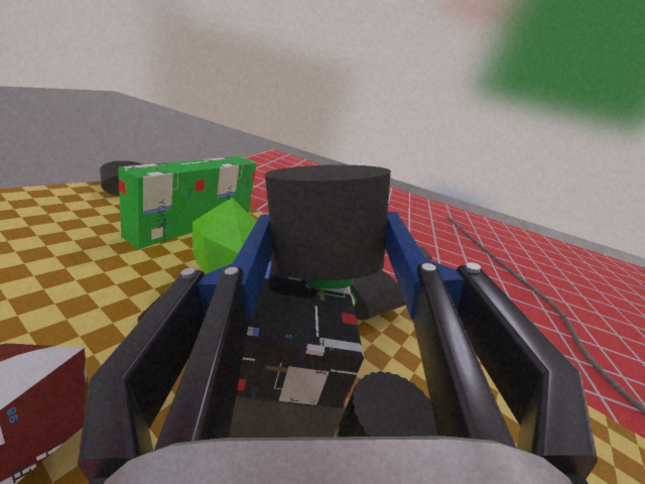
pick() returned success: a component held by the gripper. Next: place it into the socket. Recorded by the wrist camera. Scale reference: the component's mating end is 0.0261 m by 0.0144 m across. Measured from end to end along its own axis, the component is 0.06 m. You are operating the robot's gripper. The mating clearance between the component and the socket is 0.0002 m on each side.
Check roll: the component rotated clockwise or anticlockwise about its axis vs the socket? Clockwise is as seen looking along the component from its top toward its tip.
clockwise
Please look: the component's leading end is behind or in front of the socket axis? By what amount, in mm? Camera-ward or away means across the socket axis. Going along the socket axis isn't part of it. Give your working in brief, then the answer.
Tip at (329, 281), socket at (293, 286)
Gap along the axis ≈ 3.5 mm
Pushed straight in, it lands at (328, 286)
Its miss has a component of 9.5 px away from the viewer
Scale that way ≈ 1.06 px/mm
Offset = 9.5 / 1.06 = 9.0 mm
Answer: behind, 9.0 mm
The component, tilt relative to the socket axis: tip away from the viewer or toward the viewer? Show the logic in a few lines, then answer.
If it were straight, the component would be seen about 57° from end-on
It's seen about 55° from end-on
Its top leans 57 - 55 = 2° toward the viewer, so its tip points away from the viewer
Answer: away
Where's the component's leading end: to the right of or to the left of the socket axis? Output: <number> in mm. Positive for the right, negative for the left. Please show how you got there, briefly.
Tip at (329, 281), socket at (293, 286)
Gap along the axis ≈ 3.5 mm
Pushed straight in, it lands at (328, 286)
Its miss has a component of 33.3 px to the right
Scale that way ≈ 1.85 px/mm
Offset = 33.3 / 1.85 = 18.0 mm
Answer: 18.0
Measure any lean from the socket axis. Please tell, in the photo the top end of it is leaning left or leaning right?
left
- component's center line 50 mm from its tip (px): (327, 193)
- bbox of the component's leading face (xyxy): [307, 274, 352, 288]
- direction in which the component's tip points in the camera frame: [0.03, 0.89, 0.46]
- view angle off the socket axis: 55 degrees
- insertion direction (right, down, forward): [-0.25, 0.86, 0.44]
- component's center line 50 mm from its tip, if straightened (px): (356, 196)
